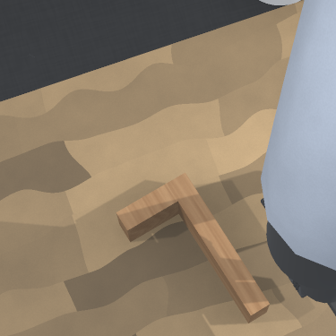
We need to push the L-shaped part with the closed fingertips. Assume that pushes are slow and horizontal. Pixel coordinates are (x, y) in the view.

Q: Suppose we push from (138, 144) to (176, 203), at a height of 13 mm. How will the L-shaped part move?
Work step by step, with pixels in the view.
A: In the view, it goes mostly down.
The center of mass is at (198, 238).
The push's line passes through the center of mass.
Pushing down, through the center of mass, slides it with almost no turn.
Answer: It slides along with almost no turn.
